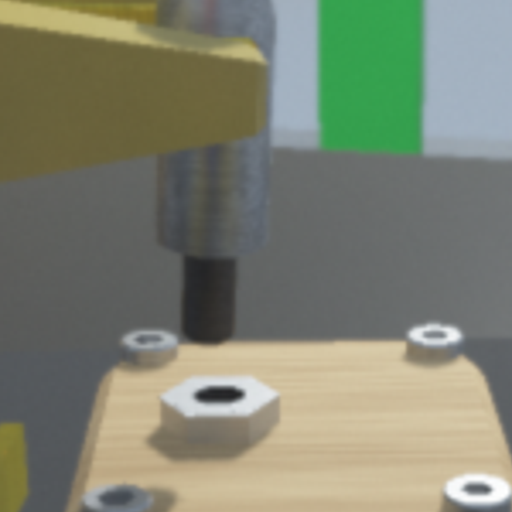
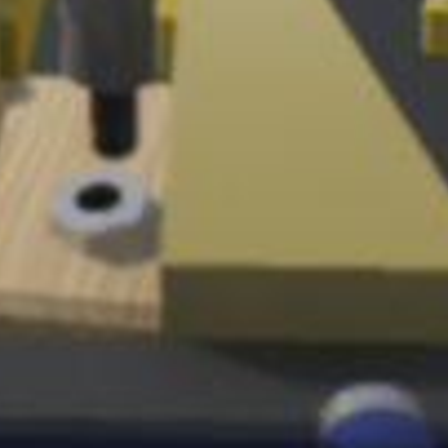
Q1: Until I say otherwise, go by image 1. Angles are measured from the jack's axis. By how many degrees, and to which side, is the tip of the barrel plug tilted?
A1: 3° to the left

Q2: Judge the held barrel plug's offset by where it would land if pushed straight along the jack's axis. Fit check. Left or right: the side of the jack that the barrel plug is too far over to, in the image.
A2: Left

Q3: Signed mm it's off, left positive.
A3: 1 mm

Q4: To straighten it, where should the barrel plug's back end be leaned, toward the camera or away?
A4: It should be leaned away from the camera.

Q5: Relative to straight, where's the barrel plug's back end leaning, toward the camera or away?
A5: It's leaning toward the camera.

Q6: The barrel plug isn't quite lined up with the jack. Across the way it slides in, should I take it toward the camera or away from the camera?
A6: away

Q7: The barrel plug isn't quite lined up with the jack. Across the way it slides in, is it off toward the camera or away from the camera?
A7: toward
